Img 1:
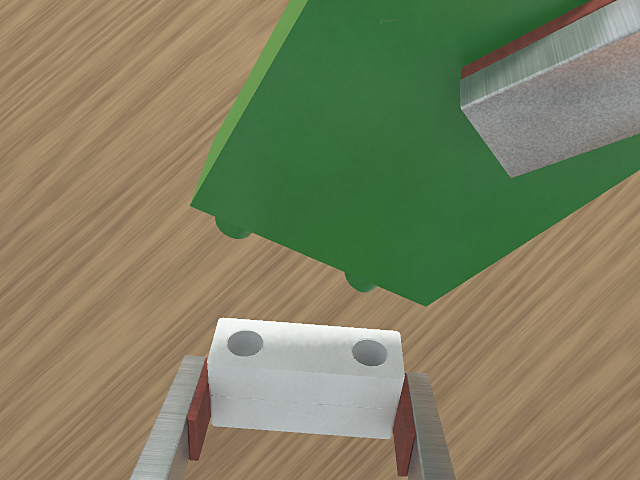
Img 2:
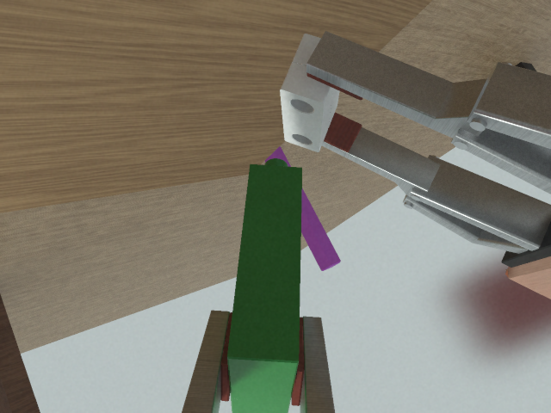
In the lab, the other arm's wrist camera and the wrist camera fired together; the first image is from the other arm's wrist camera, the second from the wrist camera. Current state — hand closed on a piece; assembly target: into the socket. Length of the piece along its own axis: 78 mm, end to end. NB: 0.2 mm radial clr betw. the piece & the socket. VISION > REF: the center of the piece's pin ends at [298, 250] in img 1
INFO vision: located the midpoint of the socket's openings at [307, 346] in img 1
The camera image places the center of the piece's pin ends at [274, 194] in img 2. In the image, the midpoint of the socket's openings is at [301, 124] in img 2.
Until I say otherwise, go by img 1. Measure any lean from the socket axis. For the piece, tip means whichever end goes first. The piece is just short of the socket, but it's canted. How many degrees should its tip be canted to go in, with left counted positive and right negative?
-25.4°
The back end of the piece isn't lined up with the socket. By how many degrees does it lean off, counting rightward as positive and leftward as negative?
+25.4°
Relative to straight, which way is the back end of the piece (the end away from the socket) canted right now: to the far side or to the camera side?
Camera side
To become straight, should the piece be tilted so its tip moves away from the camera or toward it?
It should be tilted so its tip moves toward the camera.
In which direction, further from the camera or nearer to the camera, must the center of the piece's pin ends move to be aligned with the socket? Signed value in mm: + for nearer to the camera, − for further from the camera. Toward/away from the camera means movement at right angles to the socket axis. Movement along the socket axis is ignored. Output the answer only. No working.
0
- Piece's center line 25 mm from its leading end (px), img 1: [357, 189]
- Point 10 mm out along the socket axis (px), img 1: [309, 317]
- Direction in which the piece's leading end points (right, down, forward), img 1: [-0.48, 0.48, 0.73]
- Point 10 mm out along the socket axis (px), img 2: [292, 146]
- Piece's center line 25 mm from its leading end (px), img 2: [270, 246]
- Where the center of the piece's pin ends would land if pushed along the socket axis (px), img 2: [301, 128]
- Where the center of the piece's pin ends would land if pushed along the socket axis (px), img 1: [293, 345]
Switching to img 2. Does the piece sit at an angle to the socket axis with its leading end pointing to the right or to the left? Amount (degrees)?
13.6 degrees left
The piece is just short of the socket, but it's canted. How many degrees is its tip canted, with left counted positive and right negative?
+13.6°
